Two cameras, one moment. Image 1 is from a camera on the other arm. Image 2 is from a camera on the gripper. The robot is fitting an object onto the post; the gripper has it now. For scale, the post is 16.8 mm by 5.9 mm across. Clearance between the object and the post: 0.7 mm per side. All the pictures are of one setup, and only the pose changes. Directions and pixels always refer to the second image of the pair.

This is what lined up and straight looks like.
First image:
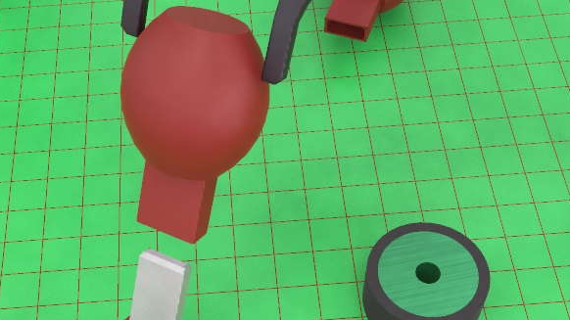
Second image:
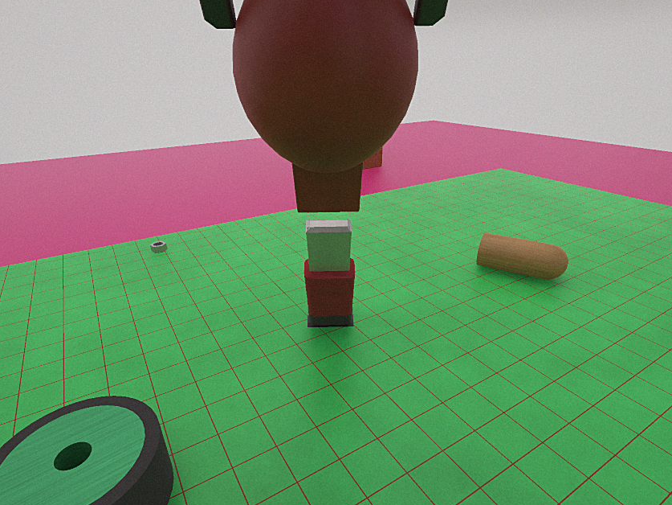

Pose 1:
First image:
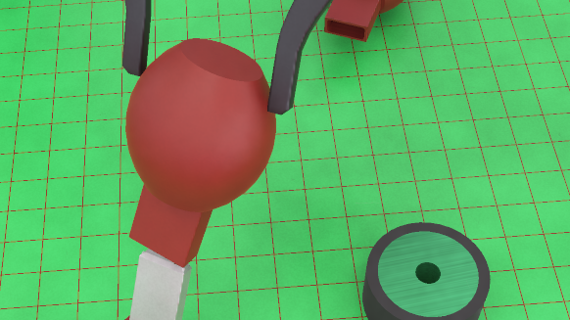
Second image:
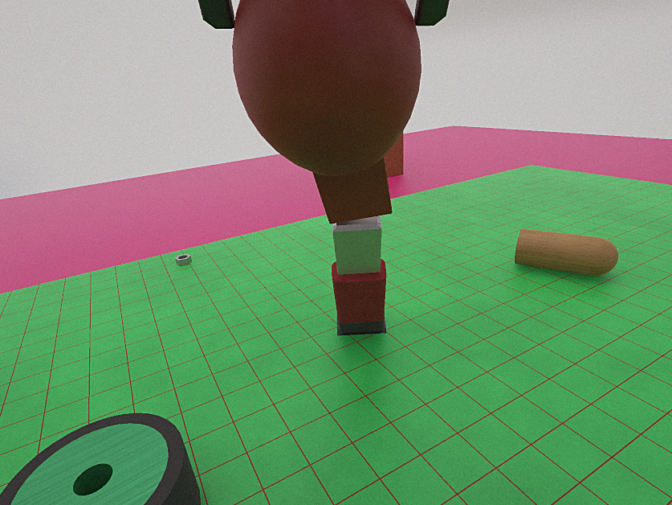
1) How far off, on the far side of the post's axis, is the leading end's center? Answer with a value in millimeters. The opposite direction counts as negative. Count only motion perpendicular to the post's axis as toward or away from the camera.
1

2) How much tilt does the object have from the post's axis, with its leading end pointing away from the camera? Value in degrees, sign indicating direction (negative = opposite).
-3.1

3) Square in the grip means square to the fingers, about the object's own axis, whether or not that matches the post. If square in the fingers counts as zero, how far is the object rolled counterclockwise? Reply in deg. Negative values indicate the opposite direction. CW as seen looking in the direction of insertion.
-0.6
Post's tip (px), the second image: (356, 221)

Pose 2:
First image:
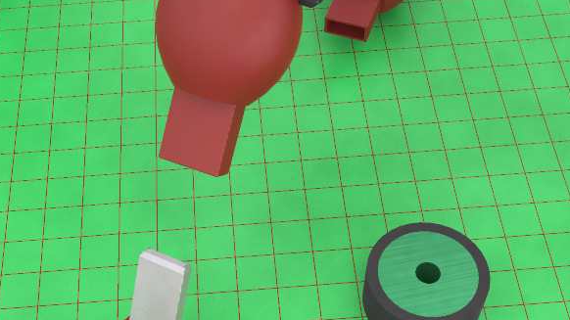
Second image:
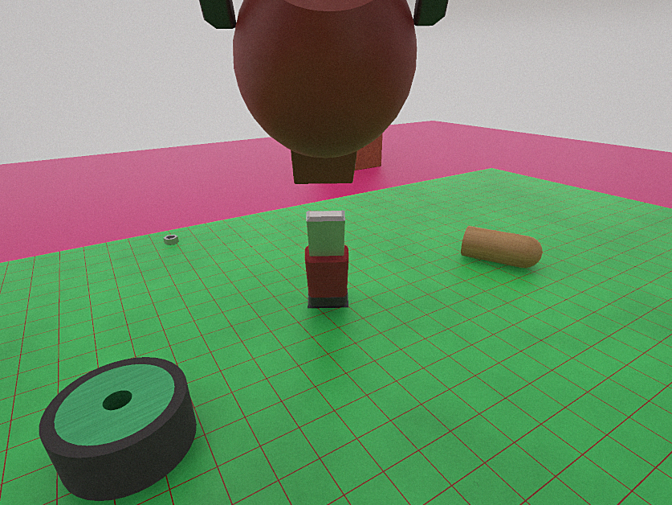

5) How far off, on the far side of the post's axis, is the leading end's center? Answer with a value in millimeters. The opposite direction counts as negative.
-8

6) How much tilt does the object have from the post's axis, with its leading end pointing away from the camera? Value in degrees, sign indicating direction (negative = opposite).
13.2
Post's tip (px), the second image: (325, 213)

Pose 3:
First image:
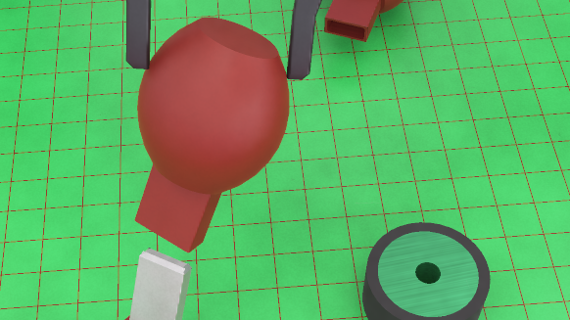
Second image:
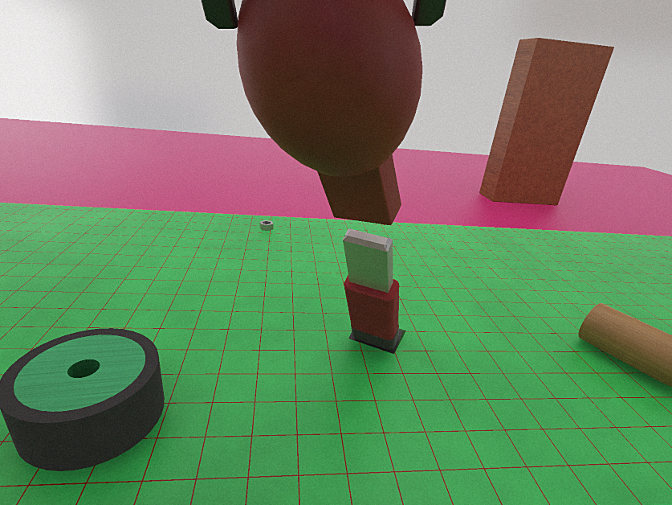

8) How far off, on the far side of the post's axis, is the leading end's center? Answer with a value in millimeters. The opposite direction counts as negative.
2

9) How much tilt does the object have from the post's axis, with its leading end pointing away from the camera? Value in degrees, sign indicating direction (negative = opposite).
-3.7

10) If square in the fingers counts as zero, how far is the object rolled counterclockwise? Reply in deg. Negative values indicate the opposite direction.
-27.3
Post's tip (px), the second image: (367, 237)
